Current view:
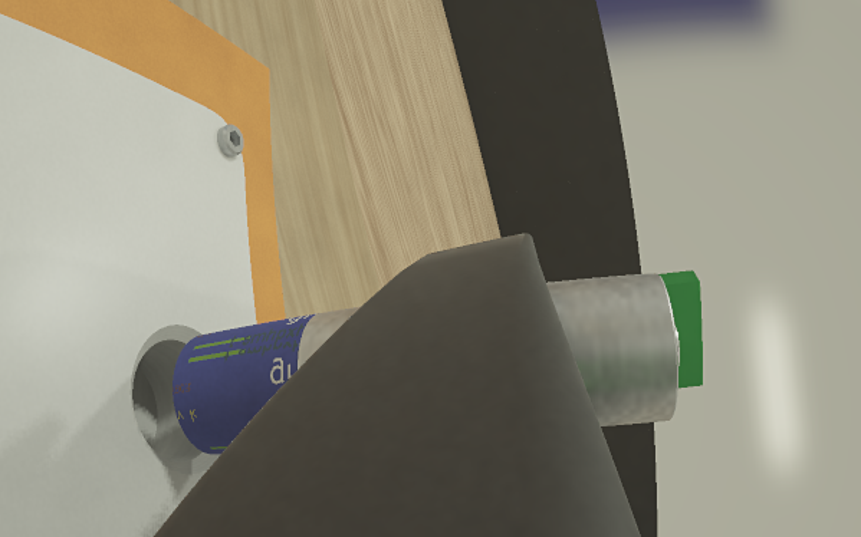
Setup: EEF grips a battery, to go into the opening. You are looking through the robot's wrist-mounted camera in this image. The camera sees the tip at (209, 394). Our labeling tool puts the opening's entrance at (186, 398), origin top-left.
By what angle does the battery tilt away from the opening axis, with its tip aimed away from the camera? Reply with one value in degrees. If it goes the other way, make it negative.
-4
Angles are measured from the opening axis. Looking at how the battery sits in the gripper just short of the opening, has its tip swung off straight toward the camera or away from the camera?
Its tip has swung 4° toward the camera.
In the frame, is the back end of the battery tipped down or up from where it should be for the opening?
down
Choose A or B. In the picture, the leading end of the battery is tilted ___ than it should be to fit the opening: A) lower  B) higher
B
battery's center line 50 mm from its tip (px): (545, 357)
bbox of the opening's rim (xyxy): [140, 337, 225, 461]
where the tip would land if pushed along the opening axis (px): (187, 398)
